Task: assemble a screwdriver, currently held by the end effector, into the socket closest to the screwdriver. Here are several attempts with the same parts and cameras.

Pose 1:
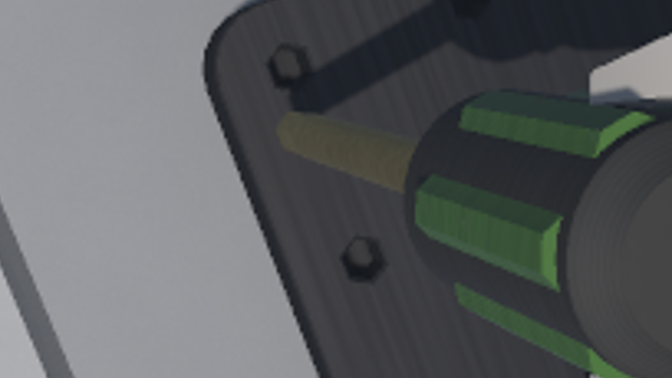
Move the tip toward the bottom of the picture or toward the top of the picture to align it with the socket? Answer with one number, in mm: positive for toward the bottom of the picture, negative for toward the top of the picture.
-9.6

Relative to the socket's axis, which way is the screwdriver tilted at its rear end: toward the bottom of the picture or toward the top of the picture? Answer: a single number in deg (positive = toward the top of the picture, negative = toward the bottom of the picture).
-4

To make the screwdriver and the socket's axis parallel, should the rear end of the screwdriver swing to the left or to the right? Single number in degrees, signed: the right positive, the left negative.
0

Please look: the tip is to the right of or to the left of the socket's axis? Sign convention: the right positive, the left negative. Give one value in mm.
-3.8
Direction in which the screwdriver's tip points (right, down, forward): [-0.29, -0.14, 0.95]

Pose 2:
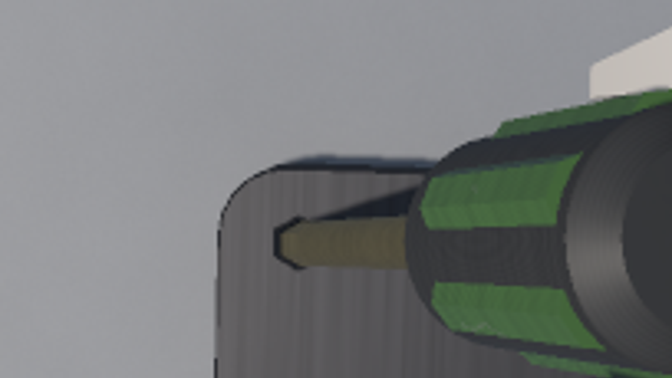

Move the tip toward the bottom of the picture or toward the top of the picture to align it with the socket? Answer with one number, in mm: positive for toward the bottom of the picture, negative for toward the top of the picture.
0.0

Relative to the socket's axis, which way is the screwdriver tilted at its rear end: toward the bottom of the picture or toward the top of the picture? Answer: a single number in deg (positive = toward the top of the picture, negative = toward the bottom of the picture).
+7

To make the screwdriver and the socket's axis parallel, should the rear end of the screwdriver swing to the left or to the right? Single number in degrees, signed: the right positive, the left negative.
-20

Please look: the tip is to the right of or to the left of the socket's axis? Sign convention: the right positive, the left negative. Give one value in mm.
+0.3
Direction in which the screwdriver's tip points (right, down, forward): [-0.28, 0.00, 0.96]

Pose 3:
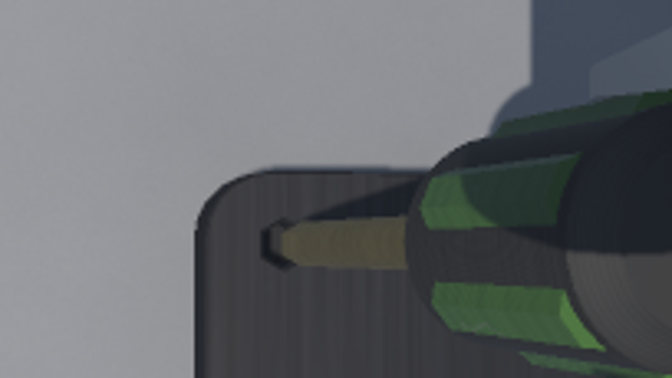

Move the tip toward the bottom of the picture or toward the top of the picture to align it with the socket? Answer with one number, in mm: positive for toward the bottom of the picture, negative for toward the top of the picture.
0.0

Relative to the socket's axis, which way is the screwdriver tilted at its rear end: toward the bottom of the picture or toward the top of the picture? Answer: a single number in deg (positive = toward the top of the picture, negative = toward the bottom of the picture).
0

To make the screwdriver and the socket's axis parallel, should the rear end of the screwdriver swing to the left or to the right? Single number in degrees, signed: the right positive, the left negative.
0

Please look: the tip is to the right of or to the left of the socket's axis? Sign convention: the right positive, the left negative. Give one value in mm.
0.0
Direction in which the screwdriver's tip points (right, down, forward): [-0.28, 0.00, 0.96]

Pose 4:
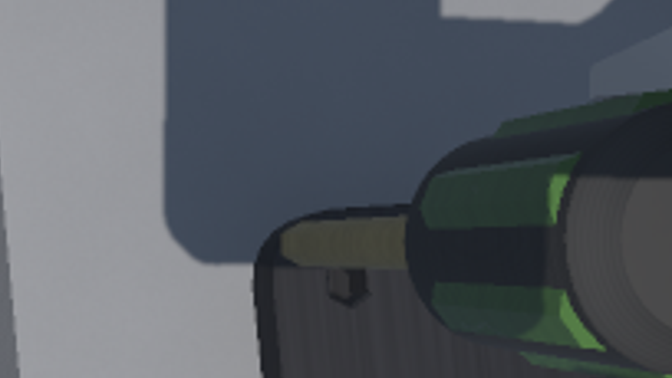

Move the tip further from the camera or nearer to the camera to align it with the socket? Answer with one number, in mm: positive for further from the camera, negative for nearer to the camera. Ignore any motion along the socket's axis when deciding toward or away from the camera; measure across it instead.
+7.6

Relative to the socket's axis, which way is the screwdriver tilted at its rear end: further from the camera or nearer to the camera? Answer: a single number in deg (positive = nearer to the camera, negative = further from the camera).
+8

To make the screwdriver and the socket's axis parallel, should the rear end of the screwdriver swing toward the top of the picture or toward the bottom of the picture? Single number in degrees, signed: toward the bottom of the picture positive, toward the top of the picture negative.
-4

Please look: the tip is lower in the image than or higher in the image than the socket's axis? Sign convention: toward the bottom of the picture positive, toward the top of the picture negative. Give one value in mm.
-6.9
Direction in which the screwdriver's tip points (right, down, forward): [-0.28, 0.00, 0.96]

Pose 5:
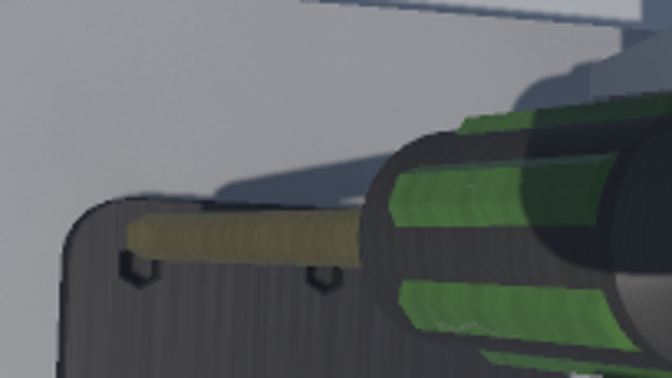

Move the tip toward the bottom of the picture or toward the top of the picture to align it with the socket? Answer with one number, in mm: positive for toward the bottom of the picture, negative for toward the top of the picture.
+4.2

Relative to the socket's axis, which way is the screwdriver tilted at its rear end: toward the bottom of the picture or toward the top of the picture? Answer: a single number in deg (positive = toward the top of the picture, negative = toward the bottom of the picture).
0

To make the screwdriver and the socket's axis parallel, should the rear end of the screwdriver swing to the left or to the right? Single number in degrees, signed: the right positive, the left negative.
-12

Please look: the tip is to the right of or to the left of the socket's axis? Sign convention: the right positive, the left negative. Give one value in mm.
-5.8
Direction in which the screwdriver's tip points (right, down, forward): [-0.48, -0.01, 0.88]

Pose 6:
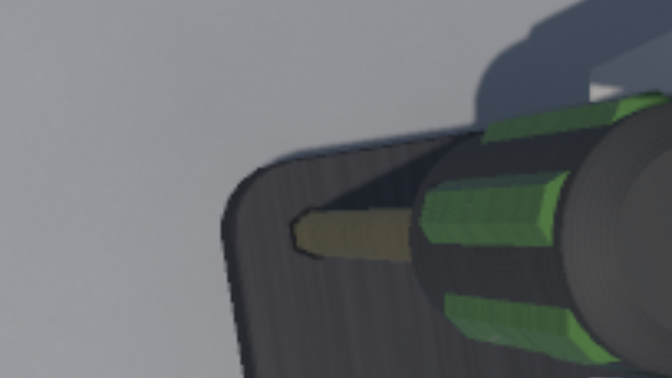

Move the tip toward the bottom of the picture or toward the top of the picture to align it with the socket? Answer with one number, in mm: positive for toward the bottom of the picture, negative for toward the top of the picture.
-0.1

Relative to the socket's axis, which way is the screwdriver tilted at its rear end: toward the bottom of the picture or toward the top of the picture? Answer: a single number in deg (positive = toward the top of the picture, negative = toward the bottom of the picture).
-1

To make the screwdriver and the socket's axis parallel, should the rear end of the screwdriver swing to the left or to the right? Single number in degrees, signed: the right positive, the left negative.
0

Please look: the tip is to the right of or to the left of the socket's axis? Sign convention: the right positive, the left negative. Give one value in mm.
-0.2
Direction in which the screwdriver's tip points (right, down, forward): [-0.27, -0.01, 0.96]

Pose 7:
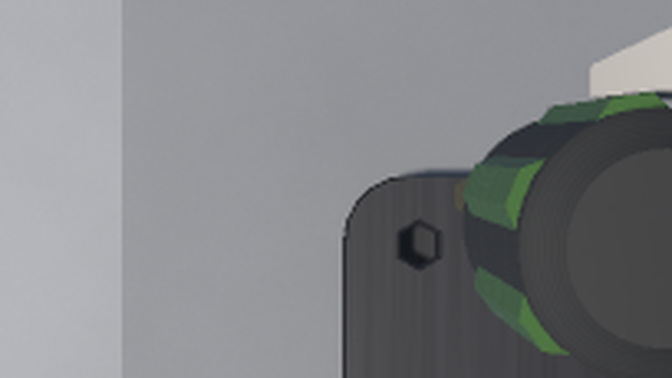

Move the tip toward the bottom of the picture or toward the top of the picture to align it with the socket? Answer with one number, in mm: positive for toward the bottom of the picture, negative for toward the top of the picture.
+6.9

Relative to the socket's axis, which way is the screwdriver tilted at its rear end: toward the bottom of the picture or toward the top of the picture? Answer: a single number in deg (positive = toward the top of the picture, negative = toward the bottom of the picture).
-4

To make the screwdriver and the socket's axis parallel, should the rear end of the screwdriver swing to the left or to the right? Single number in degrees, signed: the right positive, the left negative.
-1

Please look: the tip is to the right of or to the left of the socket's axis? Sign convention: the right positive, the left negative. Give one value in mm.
+6.5
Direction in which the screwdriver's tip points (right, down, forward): [-0.06, -0.06, 1.00]

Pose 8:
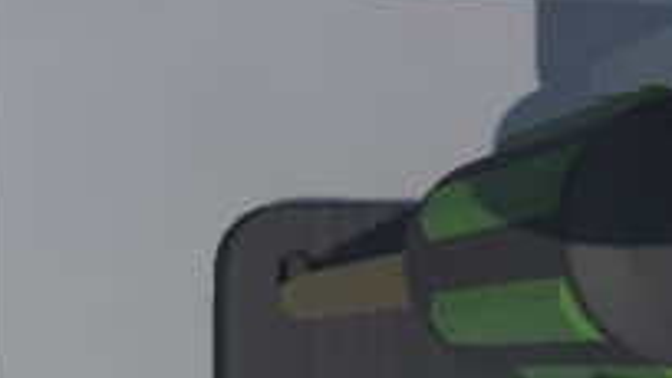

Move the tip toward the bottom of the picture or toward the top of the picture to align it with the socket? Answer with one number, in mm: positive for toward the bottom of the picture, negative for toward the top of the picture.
-3.1

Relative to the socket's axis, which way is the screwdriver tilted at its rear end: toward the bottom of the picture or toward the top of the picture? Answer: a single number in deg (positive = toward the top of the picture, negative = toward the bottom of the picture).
+4

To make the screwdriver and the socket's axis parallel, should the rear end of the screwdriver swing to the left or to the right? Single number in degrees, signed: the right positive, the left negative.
0

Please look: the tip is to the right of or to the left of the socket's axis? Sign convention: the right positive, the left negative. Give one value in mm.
-5.6
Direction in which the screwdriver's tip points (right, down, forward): [-0.29, 0.07, 0.96]
